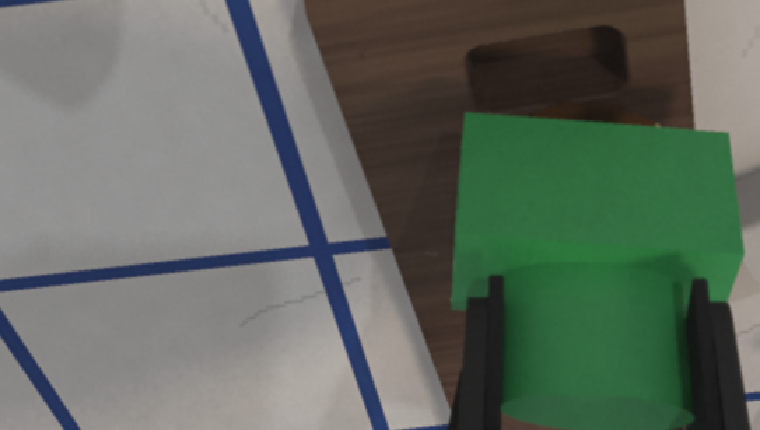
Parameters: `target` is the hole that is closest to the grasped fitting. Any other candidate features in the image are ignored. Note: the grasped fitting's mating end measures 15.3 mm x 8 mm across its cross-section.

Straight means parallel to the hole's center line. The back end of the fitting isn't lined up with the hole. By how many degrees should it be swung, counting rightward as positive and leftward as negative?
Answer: +4°
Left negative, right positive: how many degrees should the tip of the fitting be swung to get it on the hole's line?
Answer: -4°
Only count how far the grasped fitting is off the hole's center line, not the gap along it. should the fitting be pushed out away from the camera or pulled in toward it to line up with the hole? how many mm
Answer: pulled in toward the camera, 6.6 mm
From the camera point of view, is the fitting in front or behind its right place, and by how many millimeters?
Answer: Behind, 6.6 mm
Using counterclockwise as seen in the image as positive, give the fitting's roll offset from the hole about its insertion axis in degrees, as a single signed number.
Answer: -14
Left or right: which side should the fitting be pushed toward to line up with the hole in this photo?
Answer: left
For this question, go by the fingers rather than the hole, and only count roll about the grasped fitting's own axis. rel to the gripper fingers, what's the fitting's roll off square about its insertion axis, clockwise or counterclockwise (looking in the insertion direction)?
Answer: clockwise
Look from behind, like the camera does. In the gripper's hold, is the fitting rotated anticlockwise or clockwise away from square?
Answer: It's rotated clockwise by 5 degrees.
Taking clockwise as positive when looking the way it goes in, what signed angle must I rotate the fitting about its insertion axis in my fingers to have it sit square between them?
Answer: -5°
